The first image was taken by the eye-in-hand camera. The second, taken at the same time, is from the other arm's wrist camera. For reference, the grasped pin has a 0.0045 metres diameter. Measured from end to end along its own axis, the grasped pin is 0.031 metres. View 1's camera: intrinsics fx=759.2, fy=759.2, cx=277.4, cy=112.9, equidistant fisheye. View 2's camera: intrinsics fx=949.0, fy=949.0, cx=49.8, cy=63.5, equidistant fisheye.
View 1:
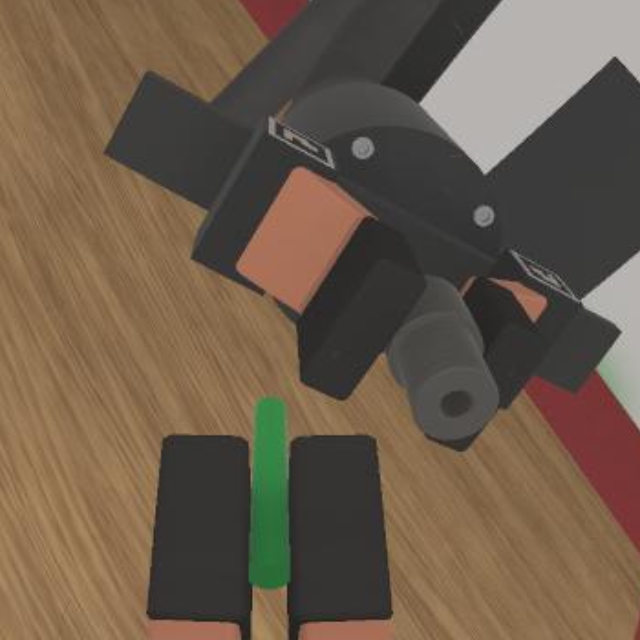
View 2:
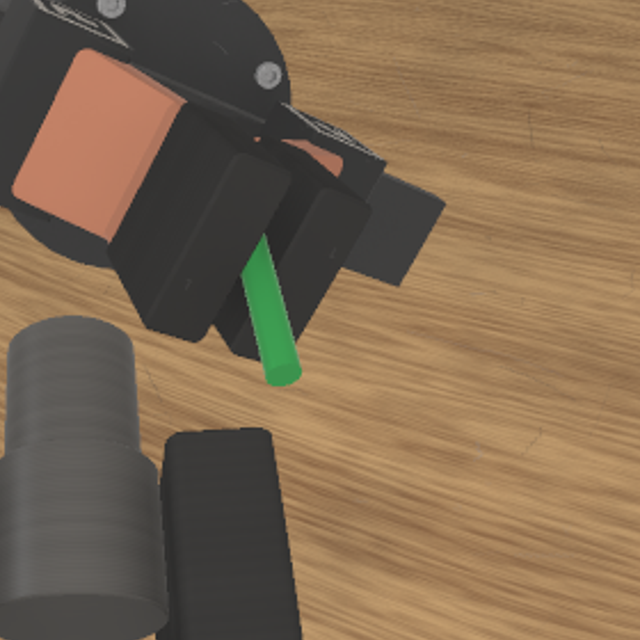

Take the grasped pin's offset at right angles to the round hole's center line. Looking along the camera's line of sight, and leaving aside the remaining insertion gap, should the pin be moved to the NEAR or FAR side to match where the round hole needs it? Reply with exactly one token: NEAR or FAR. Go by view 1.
FAR

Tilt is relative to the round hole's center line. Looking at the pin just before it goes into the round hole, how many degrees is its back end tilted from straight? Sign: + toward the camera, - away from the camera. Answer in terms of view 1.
-4°

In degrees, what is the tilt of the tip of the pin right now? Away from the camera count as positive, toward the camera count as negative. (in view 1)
-4°

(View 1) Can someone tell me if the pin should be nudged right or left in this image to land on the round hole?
It should be nudged right.

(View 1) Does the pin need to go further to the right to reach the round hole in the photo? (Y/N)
Y

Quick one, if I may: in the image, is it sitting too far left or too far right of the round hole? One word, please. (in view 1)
left
